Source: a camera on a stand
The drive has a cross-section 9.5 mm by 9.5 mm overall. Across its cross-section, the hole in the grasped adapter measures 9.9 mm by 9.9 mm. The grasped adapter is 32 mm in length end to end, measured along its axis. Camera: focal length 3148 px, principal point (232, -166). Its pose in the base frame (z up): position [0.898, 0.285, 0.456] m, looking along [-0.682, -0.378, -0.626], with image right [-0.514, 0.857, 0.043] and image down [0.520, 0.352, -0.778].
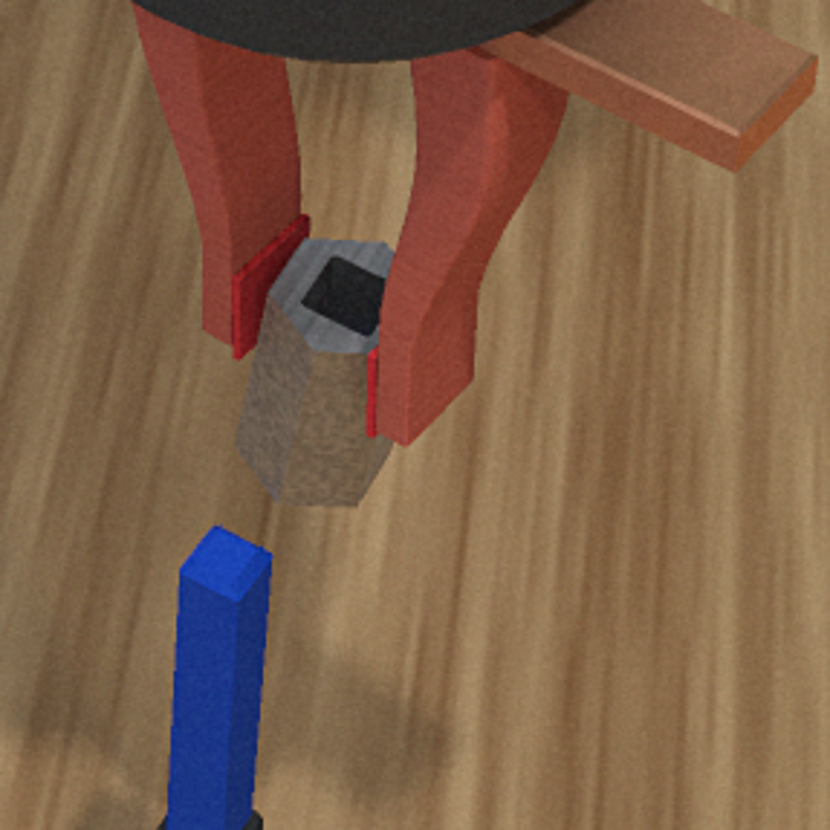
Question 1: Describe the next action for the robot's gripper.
Tilt the grasped adapter's tail end 5° left and 3° to the far side, pivoting on its leading end. Turn it 4° clockwise, as seen from its tail end. Shift the grasped adapter 10.3 mm left and 8.4 mm to the near side. Then guide it straight on.

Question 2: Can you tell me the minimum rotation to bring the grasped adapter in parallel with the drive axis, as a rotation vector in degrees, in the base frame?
[6, 0, 0]

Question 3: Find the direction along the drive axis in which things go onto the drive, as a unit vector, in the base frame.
[0.00, 0.00, -1.00]

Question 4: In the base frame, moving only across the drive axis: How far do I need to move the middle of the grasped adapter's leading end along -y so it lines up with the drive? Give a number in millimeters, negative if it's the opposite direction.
+5.3

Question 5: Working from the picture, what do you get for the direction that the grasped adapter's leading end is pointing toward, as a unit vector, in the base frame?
[0.00, -0.11, -0.99]

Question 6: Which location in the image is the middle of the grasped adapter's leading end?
(312, 450)

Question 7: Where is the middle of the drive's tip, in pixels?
(226, 554)

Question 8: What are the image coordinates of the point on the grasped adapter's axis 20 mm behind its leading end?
(335, 356)

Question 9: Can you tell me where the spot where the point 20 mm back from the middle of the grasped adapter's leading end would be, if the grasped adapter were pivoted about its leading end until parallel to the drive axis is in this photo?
(321, 349)

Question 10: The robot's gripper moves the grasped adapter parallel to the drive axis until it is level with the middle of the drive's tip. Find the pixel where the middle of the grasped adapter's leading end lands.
(306, 511)

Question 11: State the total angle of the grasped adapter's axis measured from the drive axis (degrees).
6°
